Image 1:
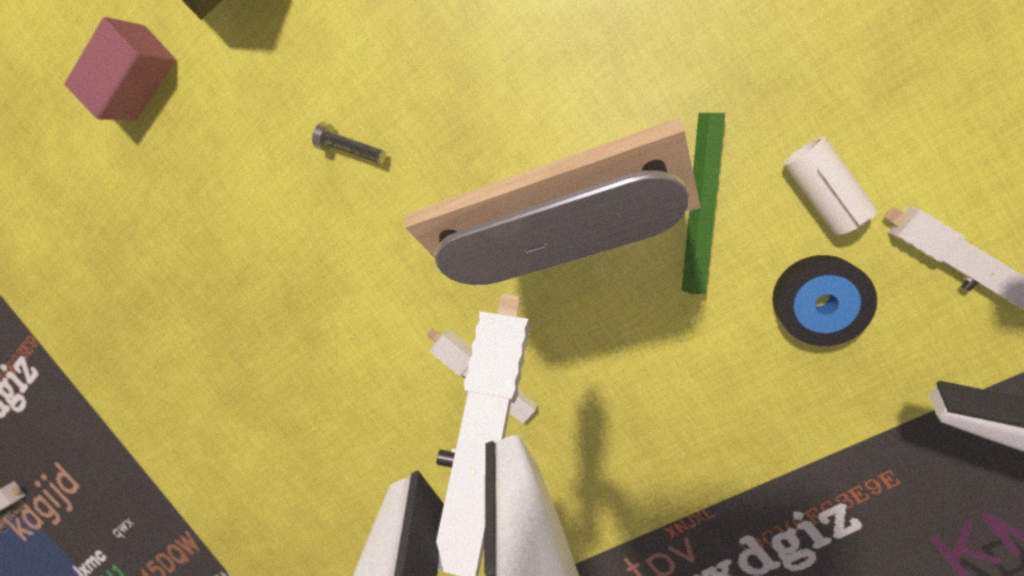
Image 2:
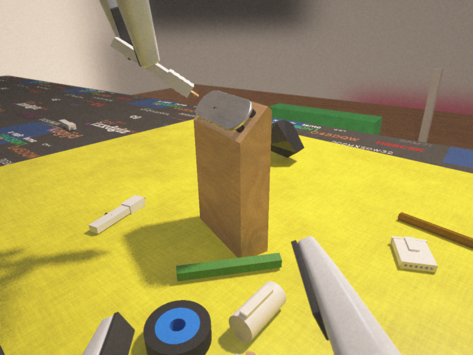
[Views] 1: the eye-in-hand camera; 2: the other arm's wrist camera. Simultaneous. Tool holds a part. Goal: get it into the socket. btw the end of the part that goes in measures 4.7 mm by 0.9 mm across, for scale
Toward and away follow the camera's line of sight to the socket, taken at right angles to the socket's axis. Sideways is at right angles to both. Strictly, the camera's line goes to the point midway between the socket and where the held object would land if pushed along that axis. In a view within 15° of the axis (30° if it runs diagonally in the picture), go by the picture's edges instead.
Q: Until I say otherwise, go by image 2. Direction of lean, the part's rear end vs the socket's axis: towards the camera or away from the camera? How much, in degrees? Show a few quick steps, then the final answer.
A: If it were straight, the part would be seen about 66° from end-on
It's seen about 84° from end-on
Its rear end leans 84 - 66 = 18° away from the camera, so its tip points towards the camera
So: away, 18°
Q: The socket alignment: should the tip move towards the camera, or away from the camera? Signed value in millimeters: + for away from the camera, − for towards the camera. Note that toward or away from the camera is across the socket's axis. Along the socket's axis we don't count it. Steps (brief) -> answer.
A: Image 2: tip at (198, 96), socket at (214, 108)
Image 1: tip at (510, 295), socket at (535, 248)
Let g be the gap along the axis, d the offset away from image 2's camera, and s the offset downward in image 2
s ≈ 1.7 mm
In image 2 it looks 12.6 mm out along the axis: 0.89 g + 0.46 d = 12.6
In image 1 it looks -6.9 mm across the axis (right is positive): -0.99 d + 0.11 s = -6.9
Solving: g = 10.5 mm, d = 7.2 mm
So: -7.2
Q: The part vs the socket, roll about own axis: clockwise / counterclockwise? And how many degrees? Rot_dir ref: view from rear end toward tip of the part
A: clockwise, 18°
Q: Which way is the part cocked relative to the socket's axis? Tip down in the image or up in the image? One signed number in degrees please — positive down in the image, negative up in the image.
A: -10
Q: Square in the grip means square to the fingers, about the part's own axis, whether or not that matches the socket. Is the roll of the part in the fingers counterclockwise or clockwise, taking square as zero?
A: clockwise
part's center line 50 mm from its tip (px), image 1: (463, 530)
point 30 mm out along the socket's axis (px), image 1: (549, 366)
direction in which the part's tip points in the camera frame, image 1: [0.19, -0.93, 0.30]
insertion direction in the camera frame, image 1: [-0.08, -0.84, 0.53]
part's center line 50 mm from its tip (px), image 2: (126, 49)
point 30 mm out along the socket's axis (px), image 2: (181, 76)
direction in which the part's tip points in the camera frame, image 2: [0.82, 0.48, 0.31]
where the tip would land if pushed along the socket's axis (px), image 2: (209, 106)
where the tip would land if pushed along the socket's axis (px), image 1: (507, 257)
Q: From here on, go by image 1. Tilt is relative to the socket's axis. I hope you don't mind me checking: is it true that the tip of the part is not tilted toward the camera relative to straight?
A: No
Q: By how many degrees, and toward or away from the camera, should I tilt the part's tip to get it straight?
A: 13 degrees, away from the camera.
